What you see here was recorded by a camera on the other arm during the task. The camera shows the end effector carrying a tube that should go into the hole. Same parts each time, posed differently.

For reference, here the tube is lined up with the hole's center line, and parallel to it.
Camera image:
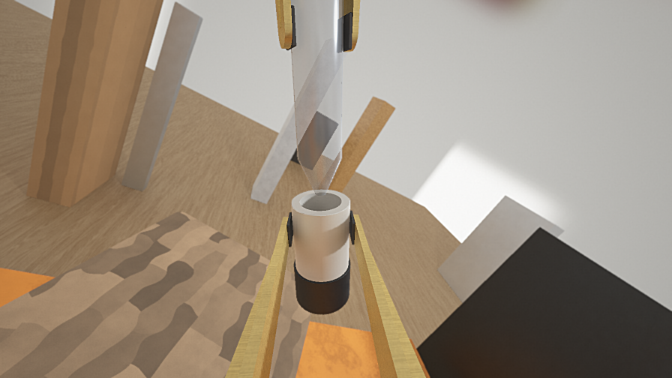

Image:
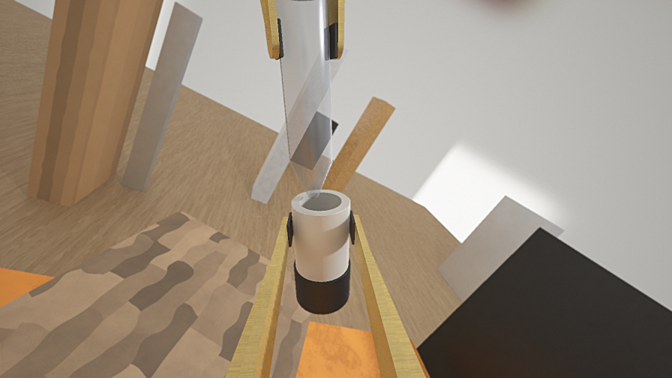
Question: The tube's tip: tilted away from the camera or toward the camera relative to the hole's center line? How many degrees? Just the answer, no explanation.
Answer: Away, 0.3°
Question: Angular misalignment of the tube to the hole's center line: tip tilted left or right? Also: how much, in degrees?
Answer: Right, 1.1°
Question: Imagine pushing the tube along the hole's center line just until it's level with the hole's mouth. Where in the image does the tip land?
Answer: (313,198)
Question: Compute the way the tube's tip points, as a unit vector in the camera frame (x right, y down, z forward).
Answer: [0.02, 0.92, 0.40]

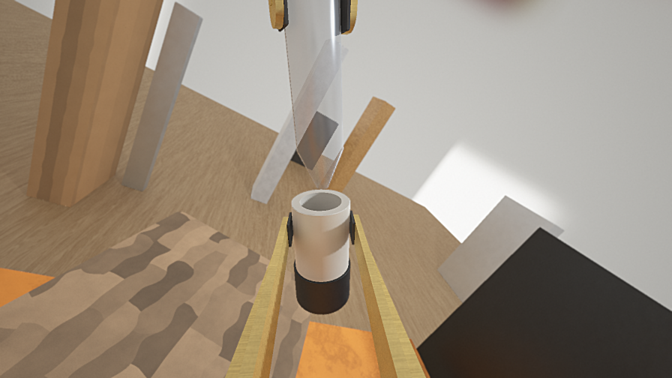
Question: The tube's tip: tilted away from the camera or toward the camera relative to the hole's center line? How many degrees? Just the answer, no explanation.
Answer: Away, 1.0°
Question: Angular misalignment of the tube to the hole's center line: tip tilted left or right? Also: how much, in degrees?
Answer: Right, 2.2°
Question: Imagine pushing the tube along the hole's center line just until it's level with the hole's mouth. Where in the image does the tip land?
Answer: (322,205)
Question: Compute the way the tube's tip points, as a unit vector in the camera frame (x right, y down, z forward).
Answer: [0.03, 0.91, 0.41]

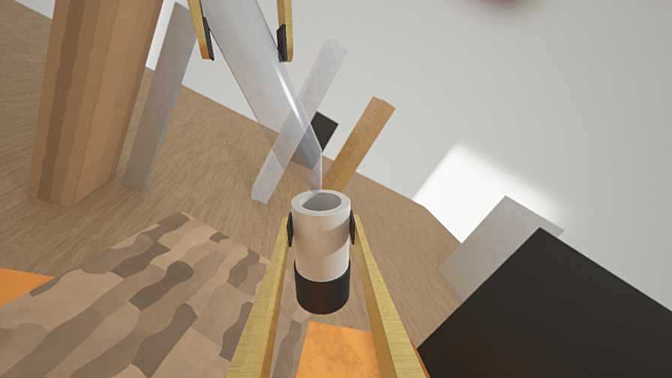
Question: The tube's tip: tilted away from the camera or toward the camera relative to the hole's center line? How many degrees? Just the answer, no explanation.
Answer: Away, 2.2°
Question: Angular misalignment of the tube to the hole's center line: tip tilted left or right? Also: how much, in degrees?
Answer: Right, 21.7°
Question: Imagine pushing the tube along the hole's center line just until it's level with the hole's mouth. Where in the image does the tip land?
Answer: (317,198)
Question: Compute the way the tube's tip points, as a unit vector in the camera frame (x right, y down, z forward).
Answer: [0.36, 0.83, 0.43]

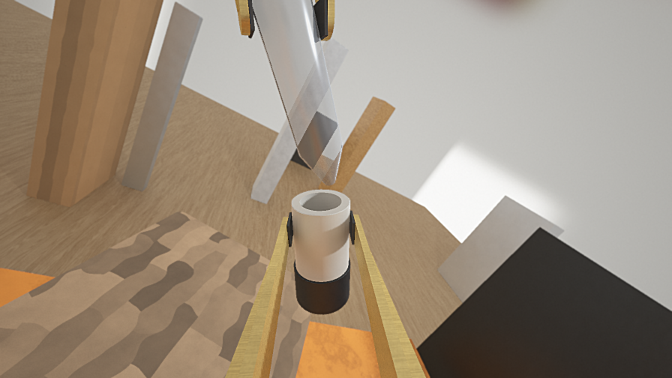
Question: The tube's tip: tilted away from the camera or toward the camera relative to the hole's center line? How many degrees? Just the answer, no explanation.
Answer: Away, 8.8°
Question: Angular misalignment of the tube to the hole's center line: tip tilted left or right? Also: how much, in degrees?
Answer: Right, 12.8°
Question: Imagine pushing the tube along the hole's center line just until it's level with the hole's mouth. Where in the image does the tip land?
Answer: (330,199)
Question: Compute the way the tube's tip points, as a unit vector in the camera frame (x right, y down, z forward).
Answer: [0.21, 0.82, 0.53]

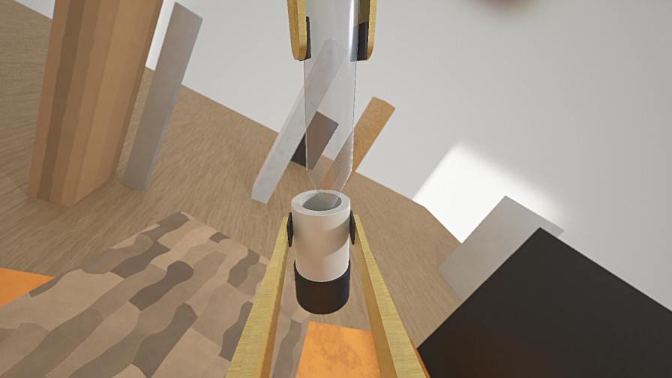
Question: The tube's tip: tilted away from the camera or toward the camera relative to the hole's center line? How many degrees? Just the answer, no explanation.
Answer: Toward, 0.6°
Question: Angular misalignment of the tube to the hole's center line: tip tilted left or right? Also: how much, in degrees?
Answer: Left, 1.1°
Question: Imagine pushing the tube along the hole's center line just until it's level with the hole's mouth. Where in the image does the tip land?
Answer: (328,205)
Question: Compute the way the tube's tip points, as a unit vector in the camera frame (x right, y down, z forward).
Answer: [-0.02, 0.92, 0.39]

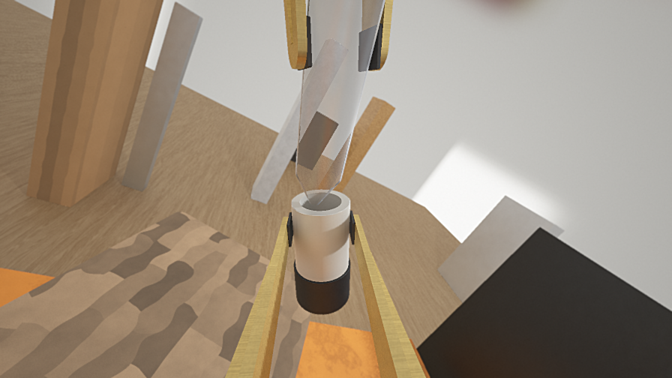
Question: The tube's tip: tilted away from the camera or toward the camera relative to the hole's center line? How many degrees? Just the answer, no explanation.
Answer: Away, 20.5°
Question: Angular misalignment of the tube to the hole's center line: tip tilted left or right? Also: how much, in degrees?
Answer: Left, 7.9°
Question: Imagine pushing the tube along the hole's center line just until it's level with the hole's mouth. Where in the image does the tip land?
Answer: (314,203)
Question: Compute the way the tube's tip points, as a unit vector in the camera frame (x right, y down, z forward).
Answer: [-0.17, 0.72, 0.67]
